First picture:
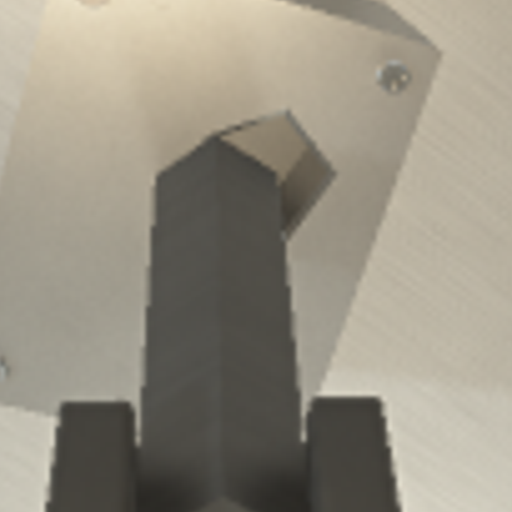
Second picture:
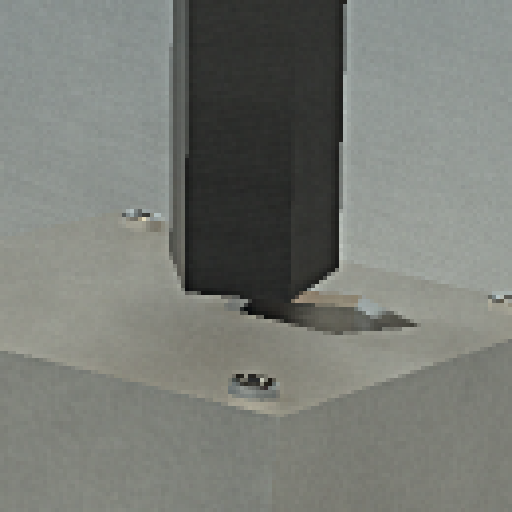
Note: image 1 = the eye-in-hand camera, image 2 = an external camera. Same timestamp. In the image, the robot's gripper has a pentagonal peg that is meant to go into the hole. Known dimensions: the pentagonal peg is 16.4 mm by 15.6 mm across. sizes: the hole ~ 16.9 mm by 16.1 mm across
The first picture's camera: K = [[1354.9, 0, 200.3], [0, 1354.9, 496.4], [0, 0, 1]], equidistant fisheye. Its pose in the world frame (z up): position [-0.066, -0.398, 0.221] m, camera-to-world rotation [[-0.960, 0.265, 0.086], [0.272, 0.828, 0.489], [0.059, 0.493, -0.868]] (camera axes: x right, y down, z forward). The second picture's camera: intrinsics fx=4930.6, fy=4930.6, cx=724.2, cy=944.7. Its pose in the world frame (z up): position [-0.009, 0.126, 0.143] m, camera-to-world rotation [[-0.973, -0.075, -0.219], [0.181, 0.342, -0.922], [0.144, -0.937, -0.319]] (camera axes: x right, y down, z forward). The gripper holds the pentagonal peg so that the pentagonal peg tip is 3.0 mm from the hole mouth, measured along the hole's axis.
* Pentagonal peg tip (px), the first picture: (216, 191)
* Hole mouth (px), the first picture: (264, 176)
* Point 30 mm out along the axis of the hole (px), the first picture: (291, 247)
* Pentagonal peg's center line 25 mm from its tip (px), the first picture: (218, 289)
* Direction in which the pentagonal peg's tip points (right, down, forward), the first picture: [0.00, -0.65, 0.76]
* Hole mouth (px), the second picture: (316, 309)
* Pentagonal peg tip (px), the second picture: (249, 270)
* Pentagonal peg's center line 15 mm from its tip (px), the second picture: (252, 123)
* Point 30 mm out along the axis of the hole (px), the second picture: (353, 1)
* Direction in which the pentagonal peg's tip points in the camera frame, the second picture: [-0.07, 0.87, 0.49]
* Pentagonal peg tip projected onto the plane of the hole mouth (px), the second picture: (245, 301)
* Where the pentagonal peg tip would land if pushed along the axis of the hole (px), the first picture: (215, 185)

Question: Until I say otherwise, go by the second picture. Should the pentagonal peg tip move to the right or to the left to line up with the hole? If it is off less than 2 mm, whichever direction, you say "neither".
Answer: Right

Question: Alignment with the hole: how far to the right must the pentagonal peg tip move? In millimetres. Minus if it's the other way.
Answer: 6.9

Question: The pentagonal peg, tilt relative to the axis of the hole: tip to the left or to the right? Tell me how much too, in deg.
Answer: 5.0° right

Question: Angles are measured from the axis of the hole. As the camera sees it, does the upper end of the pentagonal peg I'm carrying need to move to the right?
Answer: Yes

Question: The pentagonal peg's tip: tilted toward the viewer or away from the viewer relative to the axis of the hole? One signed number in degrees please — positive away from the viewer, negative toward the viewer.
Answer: 10.5

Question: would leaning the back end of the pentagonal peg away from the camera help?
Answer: yes

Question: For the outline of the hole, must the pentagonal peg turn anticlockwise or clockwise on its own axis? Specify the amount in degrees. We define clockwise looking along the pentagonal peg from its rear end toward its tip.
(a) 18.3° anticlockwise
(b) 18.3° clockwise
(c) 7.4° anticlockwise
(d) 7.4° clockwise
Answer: b

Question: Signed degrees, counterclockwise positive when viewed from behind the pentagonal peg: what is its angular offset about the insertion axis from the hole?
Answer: +18.3
